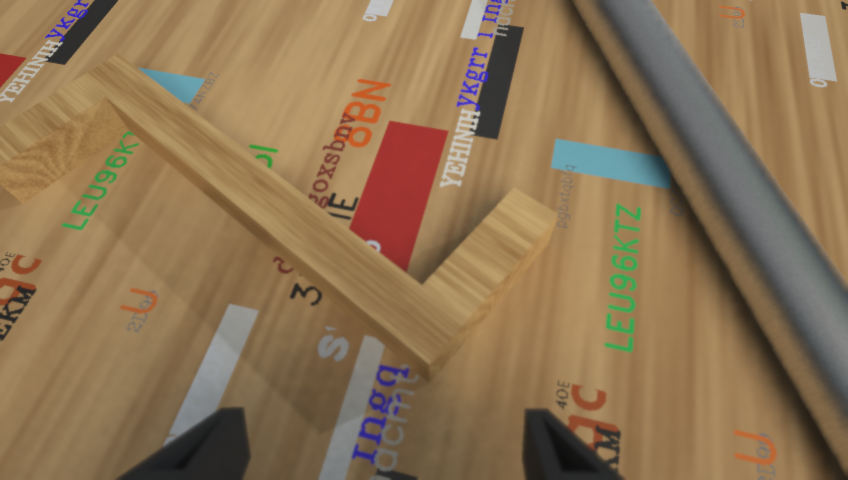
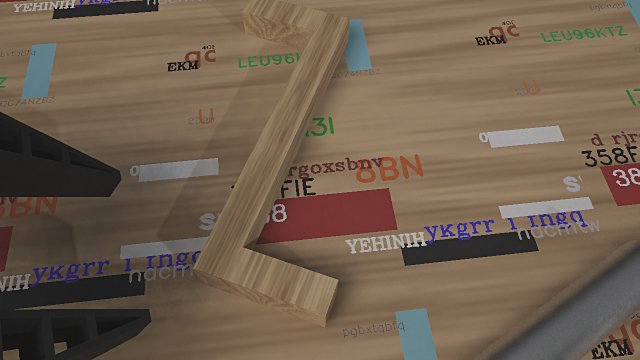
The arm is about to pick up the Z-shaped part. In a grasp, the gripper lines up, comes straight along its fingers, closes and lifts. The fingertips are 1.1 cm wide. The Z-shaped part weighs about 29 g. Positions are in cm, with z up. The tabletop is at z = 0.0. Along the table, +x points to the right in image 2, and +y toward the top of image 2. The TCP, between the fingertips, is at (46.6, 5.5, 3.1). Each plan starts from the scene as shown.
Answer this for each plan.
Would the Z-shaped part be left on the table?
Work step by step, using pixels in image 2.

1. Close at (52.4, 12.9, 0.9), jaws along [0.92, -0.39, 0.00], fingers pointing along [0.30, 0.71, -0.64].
Open fingertips: (248, 101) and (351, 136)
Their height above the table: 0.9 cm
Way in: clear.
The fingers overlap it by 1.7 cm from their tips.
Width at the pads: 1.4 cm
Once gripped, the pads press on it head-on.
Weight: about 29 g
Center of mass: (283, 135)
The pads can hold that.
Answer: No

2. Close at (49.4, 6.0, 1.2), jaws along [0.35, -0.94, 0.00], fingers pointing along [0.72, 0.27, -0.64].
Open fingertips: (200, 201) and (234, 318)
Their height above the table: 1.2 cm
Way in: clear.
The fingers overlap it by 0.9 cm from their tips.
They meet a corner or a slope.
That's too steep for friction to hold.
Answer: Yes
